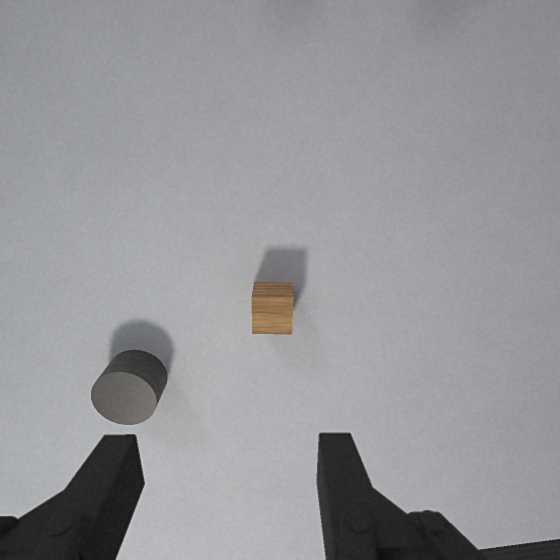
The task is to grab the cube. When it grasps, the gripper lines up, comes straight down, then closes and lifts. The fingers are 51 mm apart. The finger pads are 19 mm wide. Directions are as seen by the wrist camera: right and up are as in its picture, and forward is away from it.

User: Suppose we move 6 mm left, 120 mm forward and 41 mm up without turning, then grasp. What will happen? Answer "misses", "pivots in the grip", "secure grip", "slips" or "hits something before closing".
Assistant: hits something before closing
